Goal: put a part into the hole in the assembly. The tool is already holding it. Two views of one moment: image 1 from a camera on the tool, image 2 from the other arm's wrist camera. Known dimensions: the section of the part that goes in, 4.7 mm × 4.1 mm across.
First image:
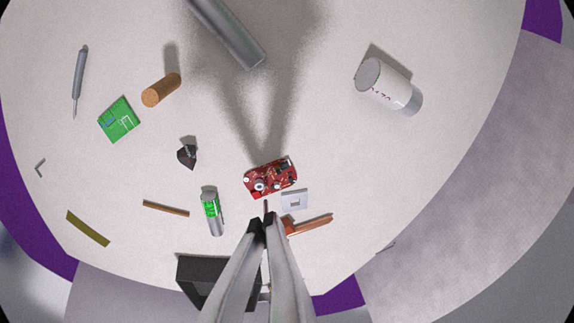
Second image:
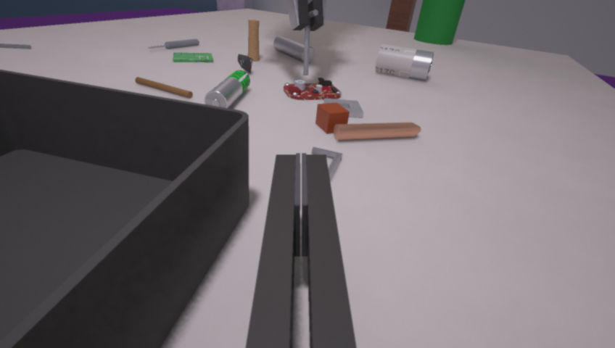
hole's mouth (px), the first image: (259, 186)
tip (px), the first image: (265, 200)
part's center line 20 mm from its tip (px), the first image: (266, 211)
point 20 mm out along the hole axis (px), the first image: (260, 201)
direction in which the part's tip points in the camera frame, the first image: [-0.11, -0.34, 0.93]
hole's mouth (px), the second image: (300, 81)
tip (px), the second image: (305, 75)
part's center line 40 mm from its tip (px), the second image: (307, 27)
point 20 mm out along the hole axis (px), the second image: (302, 59)
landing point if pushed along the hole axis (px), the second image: (304, 85)
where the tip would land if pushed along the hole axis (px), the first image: (264, 194)
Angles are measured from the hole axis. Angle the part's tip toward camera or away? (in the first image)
toward
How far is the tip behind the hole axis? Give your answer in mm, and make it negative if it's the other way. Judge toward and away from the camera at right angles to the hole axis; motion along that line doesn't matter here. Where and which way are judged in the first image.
+11.5
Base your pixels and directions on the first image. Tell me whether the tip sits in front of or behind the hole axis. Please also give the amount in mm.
behind, 11.5 mm
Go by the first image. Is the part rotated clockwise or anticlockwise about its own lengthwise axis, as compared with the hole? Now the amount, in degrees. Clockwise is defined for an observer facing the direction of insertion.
Unclear from this view: somewhere between 48 deg clockwise and 20 deg anticlockwise. A closer look or another angle would help.
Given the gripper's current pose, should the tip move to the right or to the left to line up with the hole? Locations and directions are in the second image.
left
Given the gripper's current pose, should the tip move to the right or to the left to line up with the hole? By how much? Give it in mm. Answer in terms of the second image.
left, 4.6 mm
